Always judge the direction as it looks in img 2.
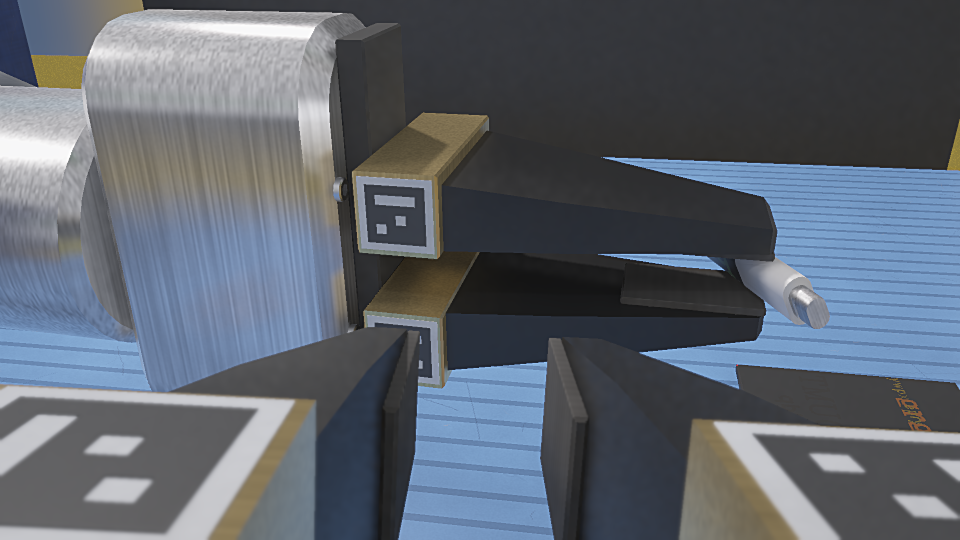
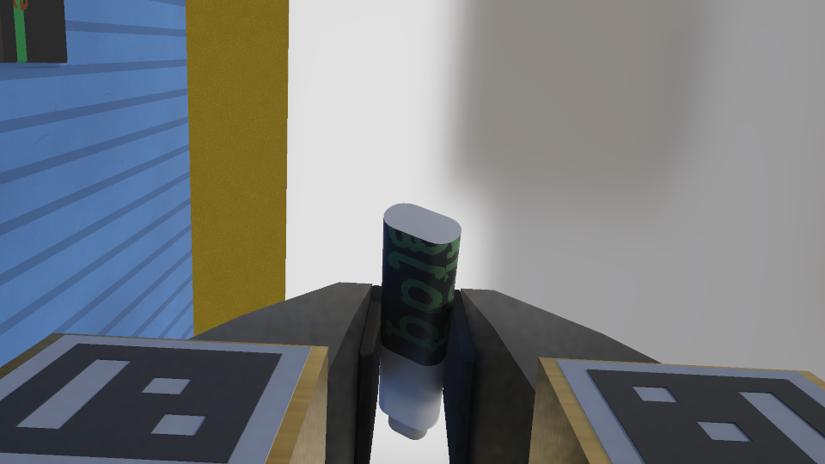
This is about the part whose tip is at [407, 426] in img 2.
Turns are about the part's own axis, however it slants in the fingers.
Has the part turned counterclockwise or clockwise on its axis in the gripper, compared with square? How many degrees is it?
28 degrees clockwise
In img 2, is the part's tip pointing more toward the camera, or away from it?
away
